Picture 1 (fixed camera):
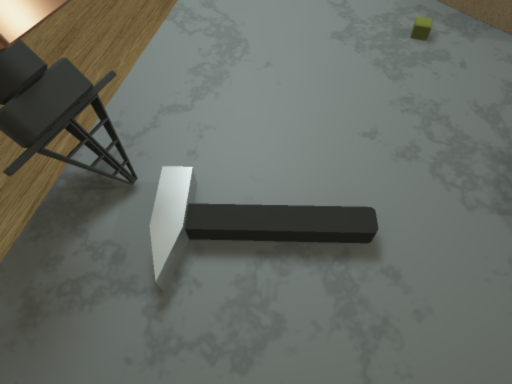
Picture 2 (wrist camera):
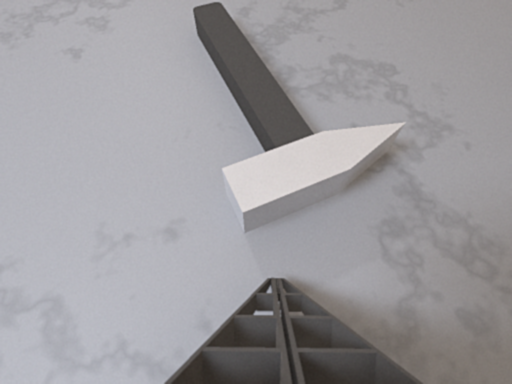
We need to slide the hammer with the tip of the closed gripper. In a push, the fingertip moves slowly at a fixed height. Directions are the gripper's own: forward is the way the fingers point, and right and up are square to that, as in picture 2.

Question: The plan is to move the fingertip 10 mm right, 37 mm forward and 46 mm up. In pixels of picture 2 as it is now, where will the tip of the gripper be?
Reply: [290, 181]

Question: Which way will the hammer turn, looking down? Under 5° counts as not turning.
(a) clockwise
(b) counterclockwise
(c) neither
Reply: a

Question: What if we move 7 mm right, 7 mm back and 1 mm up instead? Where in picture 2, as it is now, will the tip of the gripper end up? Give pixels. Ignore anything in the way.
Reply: [291, 286]
